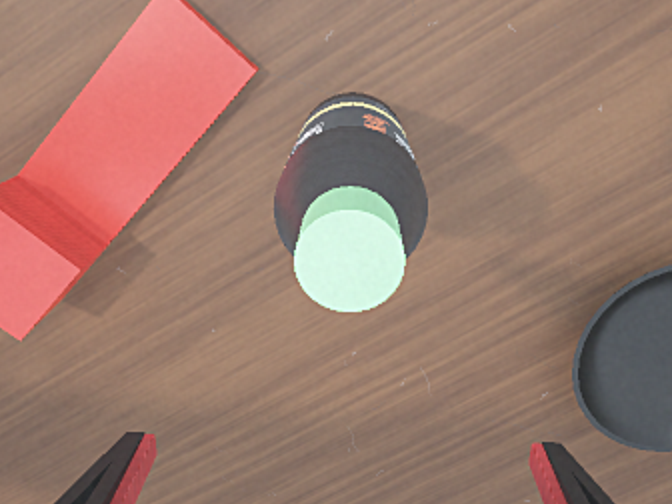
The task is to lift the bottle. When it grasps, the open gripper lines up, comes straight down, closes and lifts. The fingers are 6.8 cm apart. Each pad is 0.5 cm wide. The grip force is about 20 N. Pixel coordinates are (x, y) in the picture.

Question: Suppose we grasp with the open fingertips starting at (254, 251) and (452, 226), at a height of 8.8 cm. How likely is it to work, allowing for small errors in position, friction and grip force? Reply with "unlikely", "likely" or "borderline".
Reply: borderline
